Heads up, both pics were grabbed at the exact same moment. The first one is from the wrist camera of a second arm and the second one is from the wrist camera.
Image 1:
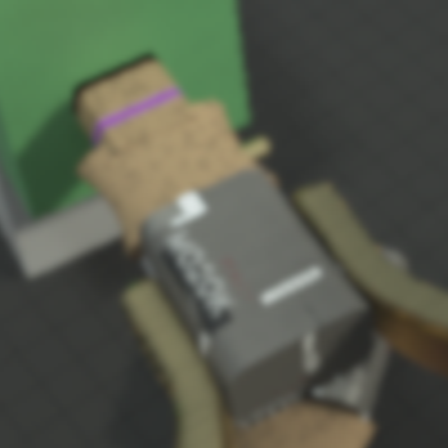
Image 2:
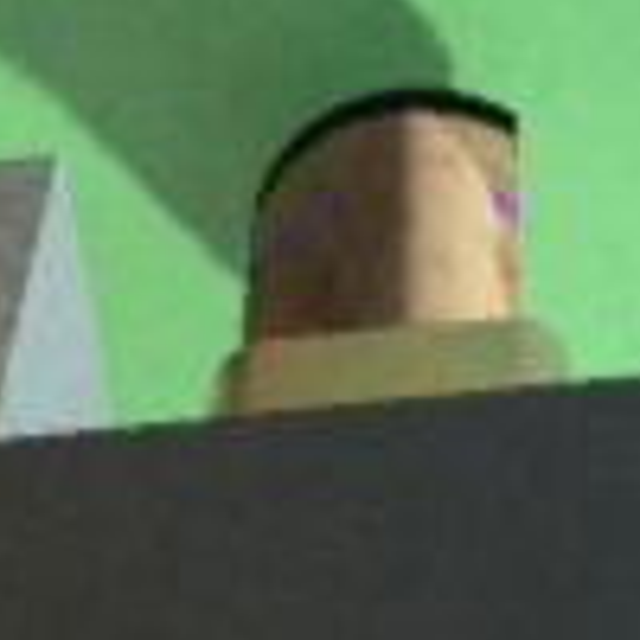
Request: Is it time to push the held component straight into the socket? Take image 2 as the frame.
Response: Yes. It's lined up and straight, so slide it straight in.

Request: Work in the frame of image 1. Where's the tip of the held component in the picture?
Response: (121, 94)

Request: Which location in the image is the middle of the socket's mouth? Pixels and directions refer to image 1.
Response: (116, 86)

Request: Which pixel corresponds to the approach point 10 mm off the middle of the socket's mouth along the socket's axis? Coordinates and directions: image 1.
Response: (142, 125)

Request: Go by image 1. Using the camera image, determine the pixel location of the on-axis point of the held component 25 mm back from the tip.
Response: (189, 196)

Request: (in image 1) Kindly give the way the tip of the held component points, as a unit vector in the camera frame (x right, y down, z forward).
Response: [-0.52, -0.62, 0.59]

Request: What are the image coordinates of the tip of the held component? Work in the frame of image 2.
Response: (419, 262)

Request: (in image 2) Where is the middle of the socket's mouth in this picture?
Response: (419, 244)

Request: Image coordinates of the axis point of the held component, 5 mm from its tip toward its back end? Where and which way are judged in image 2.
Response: (418, 311)

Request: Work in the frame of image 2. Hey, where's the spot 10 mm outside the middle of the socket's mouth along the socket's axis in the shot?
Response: (418, 343)

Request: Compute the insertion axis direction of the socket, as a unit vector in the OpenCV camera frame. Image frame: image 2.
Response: [0.02, -0.56, 0.83]

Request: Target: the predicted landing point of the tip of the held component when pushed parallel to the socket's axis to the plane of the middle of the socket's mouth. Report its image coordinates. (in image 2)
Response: (419, 244)

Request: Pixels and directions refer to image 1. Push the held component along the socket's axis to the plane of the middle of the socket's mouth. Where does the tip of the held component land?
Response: (116, 86)
